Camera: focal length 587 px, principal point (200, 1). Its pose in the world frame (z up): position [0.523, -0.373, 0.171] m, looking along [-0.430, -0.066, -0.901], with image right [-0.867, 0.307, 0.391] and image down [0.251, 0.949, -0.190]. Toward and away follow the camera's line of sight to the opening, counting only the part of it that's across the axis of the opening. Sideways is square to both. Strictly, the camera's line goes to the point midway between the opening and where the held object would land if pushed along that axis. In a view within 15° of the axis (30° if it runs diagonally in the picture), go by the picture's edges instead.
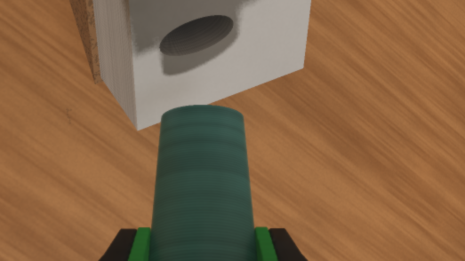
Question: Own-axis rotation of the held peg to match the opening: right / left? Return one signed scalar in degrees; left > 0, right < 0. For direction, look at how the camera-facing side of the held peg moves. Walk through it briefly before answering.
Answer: Across its leading end, its midline runs from (162, 118) to (242, 118)
Matched to the opening, that would run from (162, 118) to (242, 118)
So it's rolled about 0°
So: 0
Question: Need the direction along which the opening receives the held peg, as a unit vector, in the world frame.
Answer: [0.00, -0.62, -0.78]
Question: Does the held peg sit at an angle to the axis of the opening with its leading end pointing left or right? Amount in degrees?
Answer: right, 24°
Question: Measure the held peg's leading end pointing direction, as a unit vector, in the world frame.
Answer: [-0.50, -0.52, -0.70]
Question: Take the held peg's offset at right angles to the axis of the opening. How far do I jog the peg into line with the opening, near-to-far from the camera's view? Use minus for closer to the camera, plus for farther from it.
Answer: -5.7 mm
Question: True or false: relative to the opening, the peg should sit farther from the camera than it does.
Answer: False
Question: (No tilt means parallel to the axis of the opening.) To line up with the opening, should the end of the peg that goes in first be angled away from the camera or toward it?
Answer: toward
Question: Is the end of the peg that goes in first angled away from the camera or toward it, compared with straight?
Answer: away
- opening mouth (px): (197, 35)
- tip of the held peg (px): (202, 118)
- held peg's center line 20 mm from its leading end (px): (202, 182)
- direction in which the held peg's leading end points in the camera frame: [0.00, -0.48, 0.88]
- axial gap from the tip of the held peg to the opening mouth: 15.9 mm
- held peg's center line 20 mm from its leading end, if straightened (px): (249, 174)
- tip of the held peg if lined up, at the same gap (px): (231, 68)
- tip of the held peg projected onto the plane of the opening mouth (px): (171, 81)
